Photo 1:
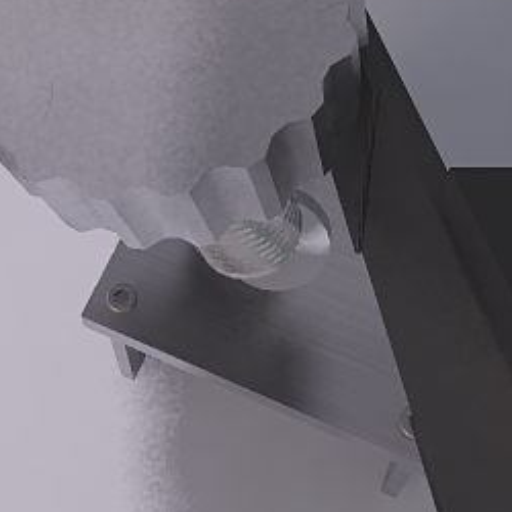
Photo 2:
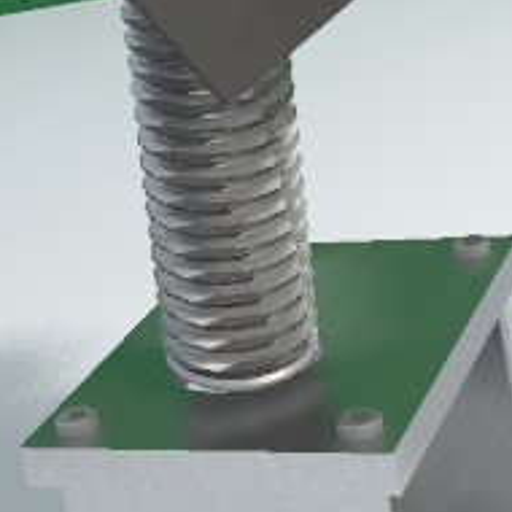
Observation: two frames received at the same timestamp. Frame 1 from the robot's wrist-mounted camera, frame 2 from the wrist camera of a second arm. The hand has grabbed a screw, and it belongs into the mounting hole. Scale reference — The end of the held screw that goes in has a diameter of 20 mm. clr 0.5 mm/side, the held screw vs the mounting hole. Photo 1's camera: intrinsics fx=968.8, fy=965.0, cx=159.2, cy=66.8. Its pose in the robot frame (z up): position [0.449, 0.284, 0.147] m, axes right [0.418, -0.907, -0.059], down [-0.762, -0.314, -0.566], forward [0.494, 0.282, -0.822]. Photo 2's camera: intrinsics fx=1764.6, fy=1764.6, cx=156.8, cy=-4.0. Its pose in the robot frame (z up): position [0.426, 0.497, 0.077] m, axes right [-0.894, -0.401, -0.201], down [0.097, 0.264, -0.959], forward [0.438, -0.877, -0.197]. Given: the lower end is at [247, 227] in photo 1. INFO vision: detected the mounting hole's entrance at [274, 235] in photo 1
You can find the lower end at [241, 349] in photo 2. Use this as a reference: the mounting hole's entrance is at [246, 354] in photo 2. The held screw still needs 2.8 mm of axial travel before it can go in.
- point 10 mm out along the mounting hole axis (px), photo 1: [276, 210]
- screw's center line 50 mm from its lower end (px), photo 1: [191, 102]
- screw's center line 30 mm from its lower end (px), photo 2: [218, 137]
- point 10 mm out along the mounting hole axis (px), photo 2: [231, 282]
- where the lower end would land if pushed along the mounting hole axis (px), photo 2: [246, 370]
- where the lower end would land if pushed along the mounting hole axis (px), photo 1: [247, 234]

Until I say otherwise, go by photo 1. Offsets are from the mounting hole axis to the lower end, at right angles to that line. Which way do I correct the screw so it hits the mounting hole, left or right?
right

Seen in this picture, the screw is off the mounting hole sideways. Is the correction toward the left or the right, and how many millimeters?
Toward the right, 4.8 mm

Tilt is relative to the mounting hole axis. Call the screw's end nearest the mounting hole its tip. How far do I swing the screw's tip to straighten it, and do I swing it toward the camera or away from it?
6°, toward the camera

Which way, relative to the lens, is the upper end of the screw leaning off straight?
Toward the lens

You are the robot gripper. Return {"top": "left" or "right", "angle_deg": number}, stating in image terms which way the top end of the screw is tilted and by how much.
{"top": "left", "angle_deg": 9}

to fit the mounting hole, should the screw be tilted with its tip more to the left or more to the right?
left
